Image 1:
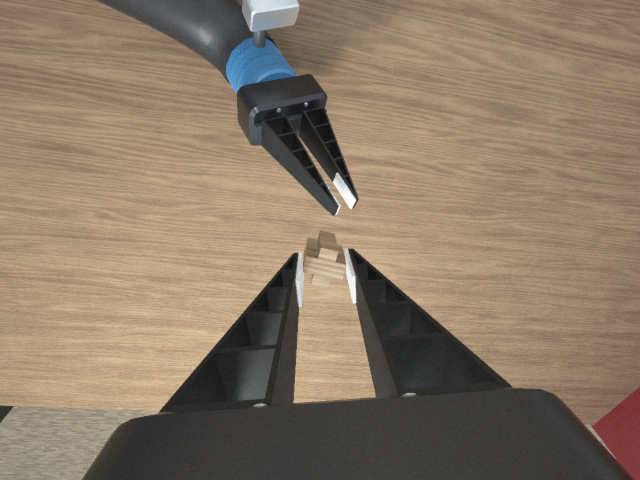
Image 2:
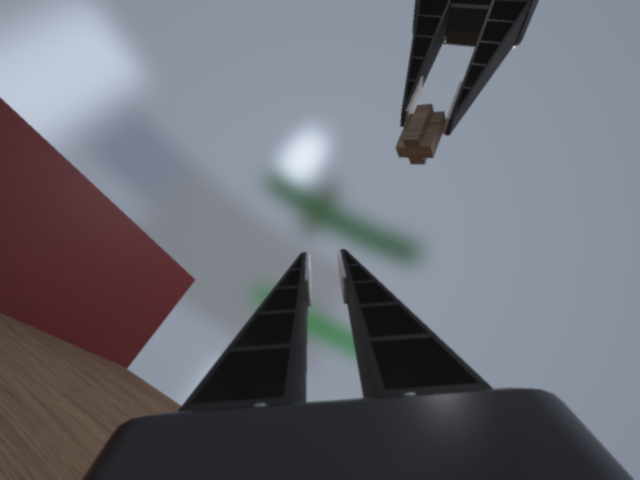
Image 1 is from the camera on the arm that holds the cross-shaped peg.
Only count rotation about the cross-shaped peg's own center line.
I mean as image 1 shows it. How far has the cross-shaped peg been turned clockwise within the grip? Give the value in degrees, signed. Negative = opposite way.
18.1
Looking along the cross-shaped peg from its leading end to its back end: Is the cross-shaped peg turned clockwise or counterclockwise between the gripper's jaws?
counterclockwise
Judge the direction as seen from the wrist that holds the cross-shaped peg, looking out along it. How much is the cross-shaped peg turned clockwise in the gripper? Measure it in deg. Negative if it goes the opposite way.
18.1
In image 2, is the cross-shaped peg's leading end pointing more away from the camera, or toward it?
toward
